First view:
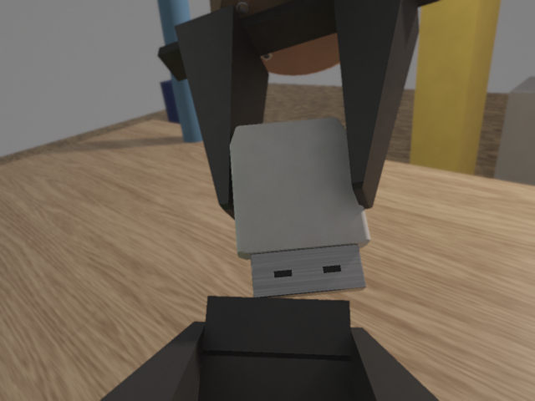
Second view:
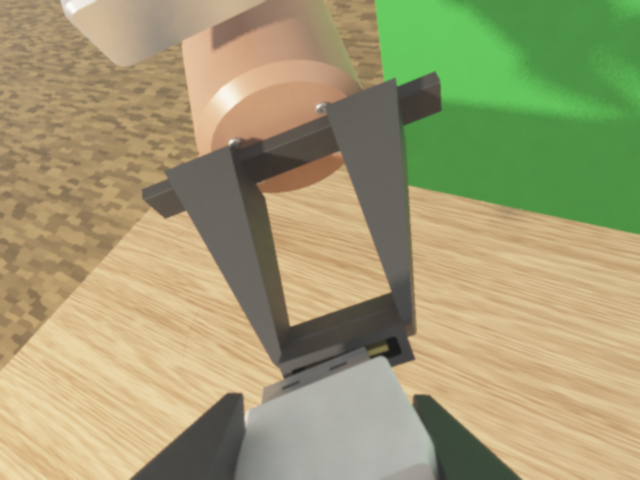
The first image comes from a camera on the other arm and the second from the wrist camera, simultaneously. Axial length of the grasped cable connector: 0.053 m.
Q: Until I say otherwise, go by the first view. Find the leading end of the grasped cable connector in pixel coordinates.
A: (309,294)

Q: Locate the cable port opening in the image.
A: (277,301)

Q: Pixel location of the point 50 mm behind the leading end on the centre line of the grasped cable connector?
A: (287,134)

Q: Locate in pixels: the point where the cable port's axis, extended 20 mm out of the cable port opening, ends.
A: (279,229)

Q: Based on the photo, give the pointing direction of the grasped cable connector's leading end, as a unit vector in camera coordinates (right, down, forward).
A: [0.09, 0.92, -0.38]

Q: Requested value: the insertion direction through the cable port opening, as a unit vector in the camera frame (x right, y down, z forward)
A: [-0.04, 0.93, -0.38]

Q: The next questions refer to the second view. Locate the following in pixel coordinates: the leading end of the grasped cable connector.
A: (316,374)

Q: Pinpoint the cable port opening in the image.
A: (345,362)

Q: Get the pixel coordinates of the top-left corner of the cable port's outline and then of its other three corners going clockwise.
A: (290,370), (396,335), (402,354), (297,387)

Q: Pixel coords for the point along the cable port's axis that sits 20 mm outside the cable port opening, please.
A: (346,400)

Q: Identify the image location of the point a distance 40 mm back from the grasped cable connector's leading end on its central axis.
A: (330,467)

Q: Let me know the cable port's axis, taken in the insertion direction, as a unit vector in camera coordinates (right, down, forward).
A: [0.06, -0.20, 0.98]

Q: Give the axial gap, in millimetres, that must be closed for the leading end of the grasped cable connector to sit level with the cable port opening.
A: 2.0 mm

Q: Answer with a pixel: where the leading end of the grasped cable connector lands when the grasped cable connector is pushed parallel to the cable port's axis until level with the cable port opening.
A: (317,371)

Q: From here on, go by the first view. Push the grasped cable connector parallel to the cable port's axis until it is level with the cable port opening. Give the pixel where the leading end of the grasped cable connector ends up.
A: (309,302)

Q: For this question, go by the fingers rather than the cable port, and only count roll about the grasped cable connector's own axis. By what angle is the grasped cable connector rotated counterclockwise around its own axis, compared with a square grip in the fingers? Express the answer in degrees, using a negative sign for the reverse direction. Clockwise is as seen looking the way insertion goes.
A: 22

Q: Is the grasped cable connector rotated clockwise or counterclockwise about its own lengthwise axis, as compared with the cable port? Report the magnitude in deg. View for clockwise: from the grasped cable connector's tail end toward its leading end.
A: Counterclockwise, 1 degree

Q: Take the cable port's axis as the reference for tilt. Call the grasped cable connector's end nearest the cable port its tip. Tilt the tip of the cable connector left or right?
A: Left

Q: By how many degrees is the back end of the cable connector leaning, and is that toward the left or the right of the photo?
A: 7°, toward the left.

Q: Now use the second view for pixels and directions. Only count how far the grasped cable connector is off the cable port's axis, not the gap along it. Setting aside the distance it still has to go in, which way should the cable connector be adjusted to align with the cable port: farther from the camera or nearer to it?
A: Nearer

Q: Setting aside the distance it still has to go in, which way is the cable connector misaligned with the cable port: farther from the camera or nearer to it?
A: Farther
